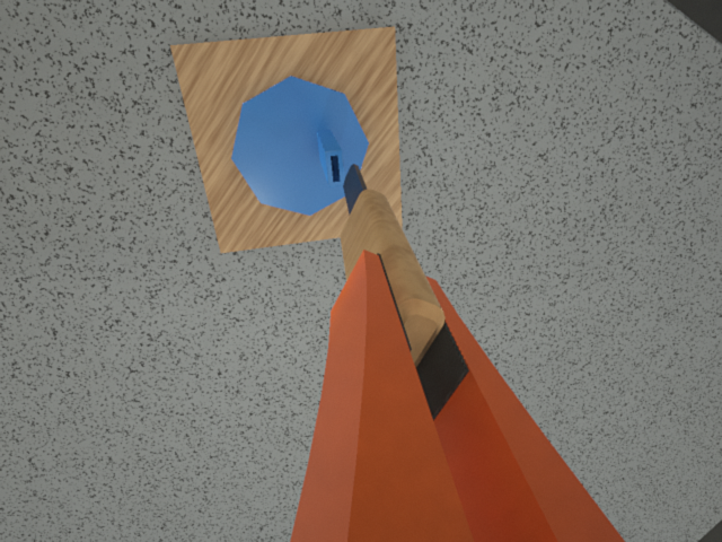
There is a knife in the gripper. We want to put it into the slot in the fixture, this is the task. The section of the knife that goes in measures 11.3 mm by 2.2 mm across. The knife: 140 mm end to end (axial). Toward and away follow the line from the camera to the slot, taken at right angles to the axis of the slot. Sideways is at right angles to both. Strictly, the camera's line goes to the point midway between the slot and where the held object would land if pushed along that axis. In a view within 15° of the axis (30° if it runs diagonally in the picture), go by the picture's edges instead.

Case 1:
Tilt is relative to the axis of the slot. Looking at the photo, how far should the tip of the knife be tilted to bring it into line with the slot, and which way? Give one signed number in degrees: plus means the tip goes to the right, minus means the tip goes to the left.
-2.9°

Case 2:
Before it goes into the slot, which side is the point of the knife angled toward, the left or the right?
It's angled toward the right.

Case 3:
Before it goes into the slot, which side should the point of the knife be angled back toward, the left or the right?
It should be angled back toward the left.

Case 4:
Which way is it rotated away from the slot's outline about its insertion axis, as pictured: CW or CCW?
CW

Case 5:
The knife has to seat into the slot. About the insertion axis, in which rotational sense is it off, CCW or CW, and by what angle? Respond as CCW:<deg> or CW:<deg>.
CW:30.5

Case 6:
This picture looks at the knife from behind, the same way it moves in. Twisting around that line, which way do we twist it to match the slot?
Counterclockwise.

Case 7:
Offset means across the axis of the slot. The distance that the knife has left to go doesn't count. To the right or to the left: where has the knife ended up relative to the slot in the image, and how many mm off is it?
To the right, 5 mm

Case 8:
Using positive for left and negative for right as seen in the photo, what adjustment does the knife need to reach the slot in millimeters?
+5 mm

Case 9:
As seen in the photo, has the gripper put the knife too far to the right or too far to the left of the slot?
It has put it too far to the right.

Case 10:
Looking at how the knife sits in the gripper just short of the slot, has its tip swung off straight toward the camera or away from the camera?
Its tip has swung 2.3° away from the camera.

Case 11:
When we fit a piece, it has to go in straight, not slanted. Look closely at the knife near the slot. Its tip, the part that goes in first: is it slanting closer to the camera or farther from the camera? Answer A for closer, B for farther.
B
